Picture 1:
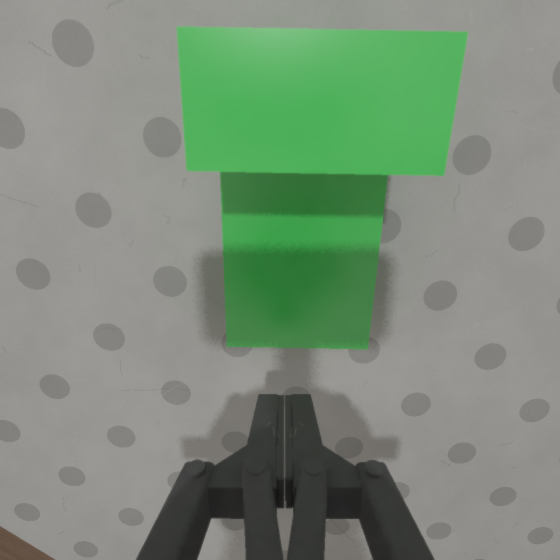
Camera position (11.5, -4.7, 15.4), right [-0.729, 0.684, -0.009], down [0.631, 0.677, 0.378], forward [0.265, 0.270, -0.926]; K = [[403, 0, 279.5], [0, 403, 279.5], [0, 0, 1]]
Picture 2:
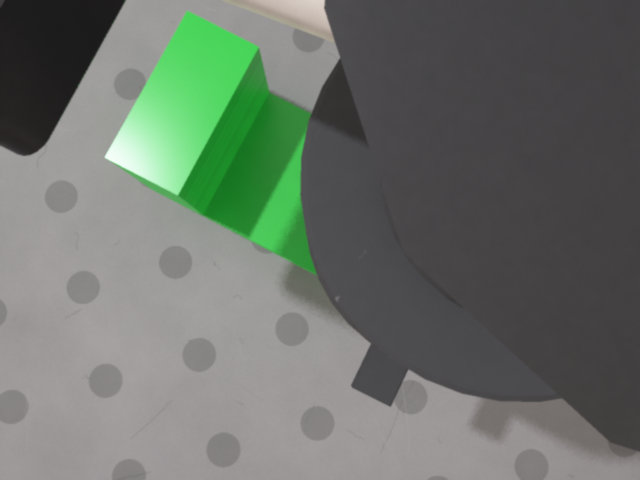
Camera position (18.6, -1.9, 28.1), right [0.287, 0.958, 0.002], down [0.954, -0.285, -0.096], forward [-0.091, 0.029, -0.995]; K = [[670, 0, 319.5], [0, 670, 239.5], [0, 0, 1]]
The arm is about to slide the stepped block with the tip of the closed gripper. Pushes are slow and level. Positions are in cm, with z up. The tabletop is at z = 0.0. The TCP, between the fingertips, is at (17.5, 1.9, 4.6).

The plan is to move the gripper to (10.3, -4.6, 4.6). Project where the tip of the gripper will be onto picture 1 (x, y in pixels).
(320, 83)

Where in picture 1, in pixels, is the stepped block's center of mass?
(305, 173)

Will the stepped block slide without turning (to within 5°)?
Yes.
